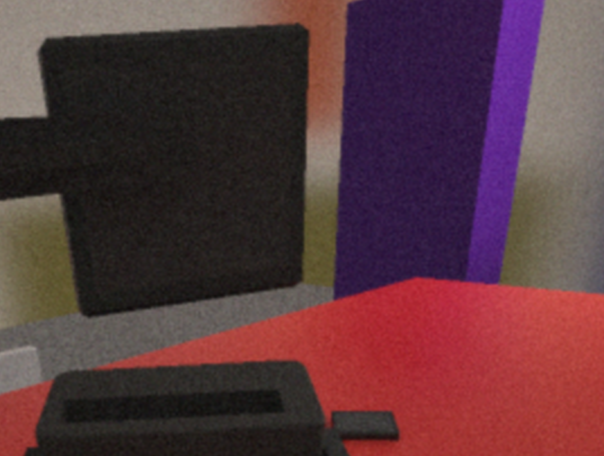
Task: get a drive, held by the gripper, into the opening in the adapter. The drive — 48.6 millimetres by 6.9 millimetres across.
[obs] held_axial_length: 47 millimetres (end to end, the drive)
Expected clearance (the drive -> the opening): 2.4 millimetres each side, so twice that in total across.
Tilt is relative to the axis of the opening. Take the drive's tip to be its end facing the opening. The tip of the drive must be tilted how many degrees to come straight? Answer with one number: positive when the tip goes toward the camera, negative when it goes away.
-5°

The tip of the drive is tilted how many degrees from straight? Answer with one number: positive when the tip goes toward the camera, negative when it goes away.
+5°

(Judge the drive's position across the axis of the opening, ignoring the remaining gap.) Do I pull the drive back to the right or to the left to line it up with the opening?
left
